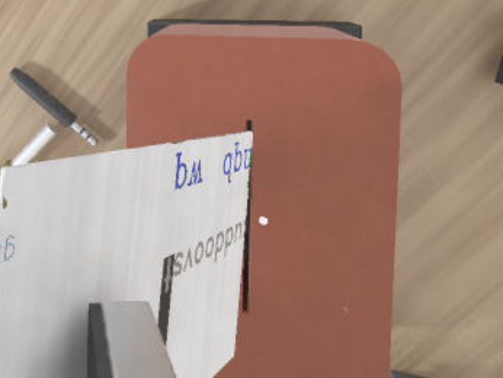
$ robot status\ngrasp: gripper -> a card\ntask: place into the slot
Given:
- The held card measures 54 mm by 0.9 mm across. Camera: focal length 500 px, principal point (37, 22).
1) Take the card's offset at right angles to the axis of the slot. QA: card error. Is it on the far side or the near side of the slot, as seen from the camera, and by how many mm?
Near side, 1.2 mm
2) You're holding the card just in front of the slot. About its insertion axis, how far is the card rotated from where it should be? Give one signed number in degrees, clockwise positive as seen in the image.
+2.1°
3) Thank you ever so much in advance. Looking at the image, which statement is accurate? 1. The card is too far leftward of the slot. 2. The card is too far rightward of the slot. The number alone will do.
1
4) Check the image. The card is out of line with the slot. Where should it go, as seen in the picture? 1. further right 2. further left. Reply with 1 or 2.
1
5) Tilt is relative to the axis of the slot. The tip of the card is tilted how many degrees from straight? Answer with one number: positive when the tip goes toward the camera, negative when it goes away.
-11.9°
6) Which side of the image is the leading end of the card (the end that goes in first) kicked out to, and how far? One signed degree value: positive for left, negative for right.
-20.5°
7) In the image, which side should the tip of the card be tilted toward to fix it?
Left
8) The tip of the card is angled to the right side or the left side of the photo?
It is angled to the right side.
